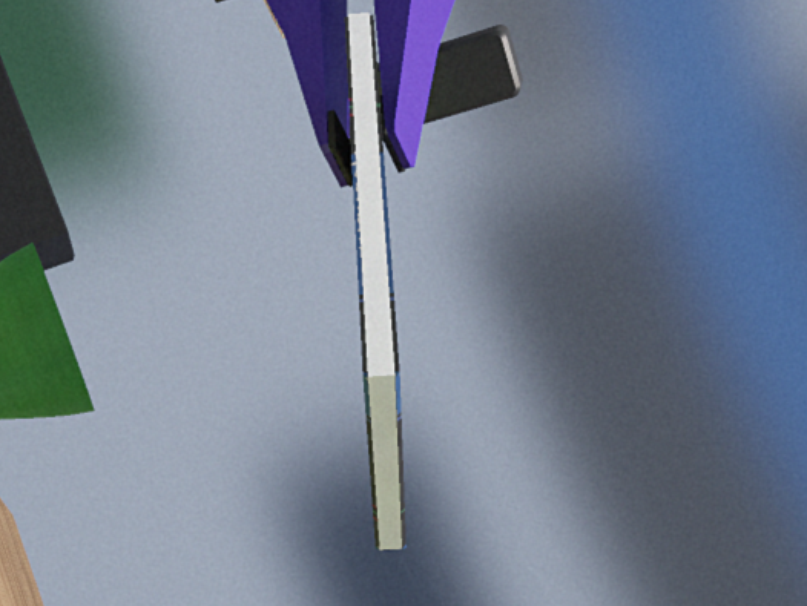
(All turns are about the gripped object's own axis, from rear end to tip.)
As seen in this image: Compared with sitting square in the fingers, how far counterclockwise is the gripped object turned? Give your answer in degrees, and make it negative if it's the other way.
-17
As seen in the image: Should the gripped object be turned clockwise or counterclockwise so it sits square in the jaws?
Counterclockwise
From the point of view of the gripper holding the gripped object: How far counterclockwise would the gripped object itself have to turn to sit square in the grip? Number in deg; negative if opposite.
-17
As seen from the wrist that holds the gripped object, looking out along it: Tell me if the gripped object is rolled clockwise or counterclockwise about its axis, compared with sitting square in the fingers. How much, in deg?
17° counterclockwise
